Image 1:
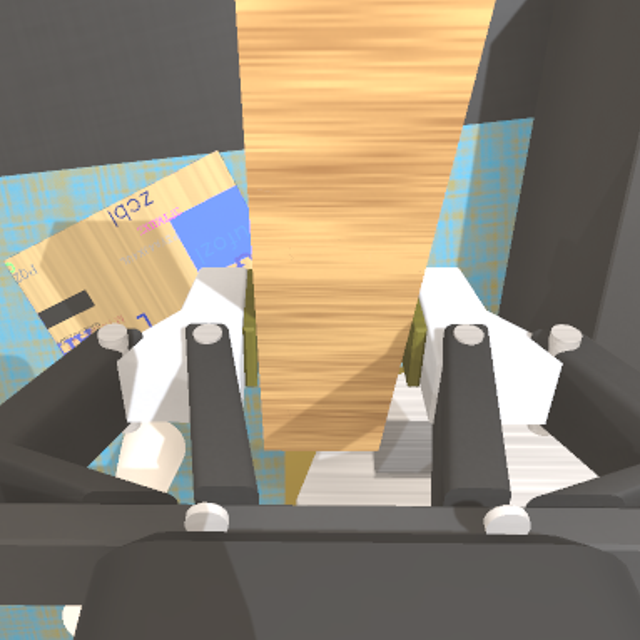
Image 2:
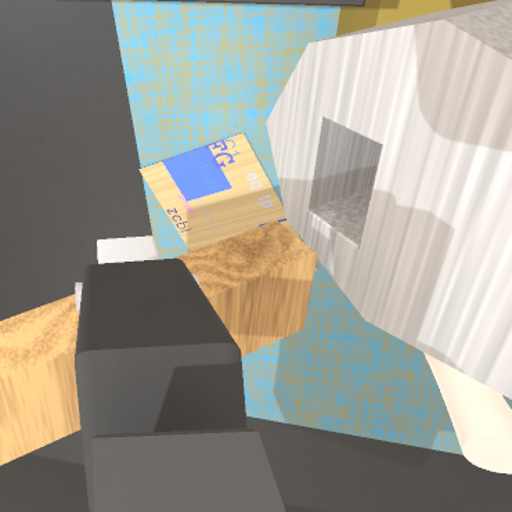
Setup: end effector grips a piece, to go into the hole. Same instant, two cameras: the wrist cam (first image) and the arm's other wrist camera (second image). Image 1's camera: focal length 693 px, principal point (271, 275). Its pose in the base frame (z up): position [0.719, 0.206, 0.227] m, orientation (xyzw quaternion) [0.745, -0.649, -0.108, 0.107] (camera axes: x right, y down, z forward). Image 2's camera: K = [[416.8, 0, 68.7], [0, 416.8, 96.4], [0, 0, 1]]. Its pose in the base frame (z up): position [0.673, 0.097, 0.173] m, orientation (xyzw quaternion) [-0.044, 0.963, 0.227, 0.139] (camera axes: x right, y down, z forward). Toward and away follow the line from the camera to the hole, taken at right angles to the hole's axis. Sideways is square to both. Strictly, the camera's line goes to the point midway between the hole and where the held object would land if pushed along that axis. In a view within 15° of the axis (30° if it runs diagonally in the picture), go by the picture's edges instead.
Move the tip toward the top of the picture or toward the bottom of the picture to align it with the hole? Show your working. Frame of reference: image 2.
Tip at (290, 274), hole at (339, 181)
Gap along the axis ≈ 9.6 mm
Pushed straight in, it lands at (319, 262)
Its miss has a component of 69.4 px toward the bottom of the picture
Scale that way ≈ 4.48 px/mm
Offset = 69.4 / 4.48 = 15.5 mm
Final answer: up
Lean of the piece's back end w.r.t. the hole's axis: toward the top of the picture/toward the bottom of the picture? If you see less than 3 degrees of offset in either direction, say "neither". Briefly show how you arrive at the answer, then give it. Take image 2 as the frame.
Tip at (290, 274)
50 mm back along its center line: (117, 344)
If it were straight, that would be at (117, 344)
The difference has a component of 0.1 px toward the top of the picture
At about 4.95 px/mm, that's 0.1 / 4.95 = 0.0 mm
Its back end leans asin(0.0 / 50) = 0° that way
Final answer: neither
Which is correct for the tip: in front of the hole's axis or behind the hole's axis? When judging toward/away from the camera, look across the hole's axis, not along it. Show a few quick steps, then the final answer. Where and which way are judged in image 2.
Image 2: tip at (290, 274), hole at (339, 181)
Image 1: tip at (320, 425), hole at (430, 447)
Let g be the gap along the axis, d the offset away from image 2's camera, and s the offset downward in image 2
s ≈ 15.5 mm
In image 2 it looks 21.4 mm out along the axis: 0.74 g + 0.67 d - 0.06 s = 21.4
In image 1 it looks -25.1 mm across the axis (right is positive): -0.98 d - 0.18 s = -25.1
Solving: g = 9.6 mm, d = 22.8 mm
Final answer: behind
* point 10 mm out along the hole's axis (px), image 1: (437, 430)
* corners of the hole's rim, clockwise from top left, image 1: (370, 419), (483, 420), (494, 477), (375, 476)
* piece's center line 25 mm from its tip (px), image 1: (325, 373)
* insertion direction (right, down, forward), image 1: [0.02, 0.60, 0.80]
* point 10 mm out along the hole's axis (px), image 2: (305, 193)
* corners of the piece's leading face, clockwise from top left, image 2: (276, 220), (317, 253), (304, 328), (268, 291)
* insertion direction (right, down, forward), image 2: [0.94, -0.23, 0.24]
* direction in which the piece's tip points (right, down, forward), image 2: [0.94, -0.23, 0.24]
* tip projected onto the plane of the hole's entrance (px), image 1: (318, 442)
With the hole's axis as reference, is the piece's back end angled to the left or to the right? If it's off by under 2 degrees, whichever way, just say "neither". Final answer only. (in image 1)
neither
